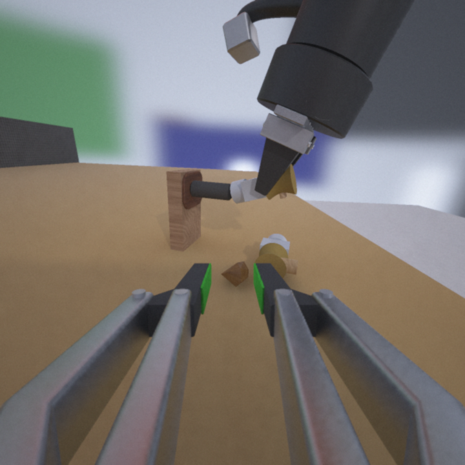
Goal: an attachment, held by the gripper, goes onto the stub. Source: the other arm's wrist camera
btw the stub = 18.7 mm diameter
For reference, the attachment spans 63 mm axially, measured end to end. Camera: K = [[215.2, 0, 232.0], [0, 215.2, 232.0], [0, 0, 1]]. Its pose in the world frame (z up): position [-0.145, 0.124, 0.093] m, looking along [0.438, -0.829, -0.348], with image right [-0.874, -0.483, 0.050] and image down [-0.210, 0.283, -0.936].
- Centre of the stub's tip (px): (231, 192)
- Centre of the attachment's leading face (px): (235, 192)
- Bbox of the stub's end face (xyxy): [229, 185, 233, 199]
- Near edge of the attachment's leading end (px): (230, 193)
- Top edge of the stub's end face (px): (232, 185)
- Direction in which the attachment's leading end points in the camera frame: [-0.89, 0.12, 0.43]
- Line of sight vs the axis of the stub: 75.6 degrees
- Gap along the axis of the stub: 4.6 mm
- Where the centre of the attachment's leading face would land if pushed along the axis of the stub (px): (231, 192)
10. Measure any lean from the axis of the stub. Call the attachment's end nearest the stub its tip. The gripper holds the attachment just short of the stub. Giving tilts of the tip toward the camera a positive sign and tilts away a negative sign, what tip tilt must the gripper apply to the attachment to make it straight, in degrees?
+10.7°
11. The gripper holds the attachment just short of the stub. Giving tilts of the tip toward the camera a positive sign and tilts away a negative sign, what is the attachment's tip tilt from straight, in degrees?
-10.7°
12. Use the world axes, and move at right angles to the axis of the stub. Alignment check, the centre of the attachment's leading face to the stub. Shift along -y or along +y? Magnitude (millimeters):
Unclear from this view: probably between 5.0 mm -y and 11.0 mm +y. A closer look or another angle would help.
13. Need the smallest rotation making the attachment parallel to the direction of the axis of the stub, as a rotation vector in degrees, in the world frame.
[4, -18, 7]
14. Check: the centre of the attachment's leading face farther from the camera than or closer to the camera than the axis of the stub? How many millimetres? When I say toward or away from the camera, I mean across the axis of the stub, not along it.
Unclear from this view: somewhere between 10.0 mm closer and 8.0 mm farther. A closer look or another angle would help.
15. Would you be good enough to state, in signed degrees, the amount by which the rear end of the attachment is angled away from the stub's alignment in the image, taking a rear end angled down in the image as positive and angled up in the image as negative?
-16.6°
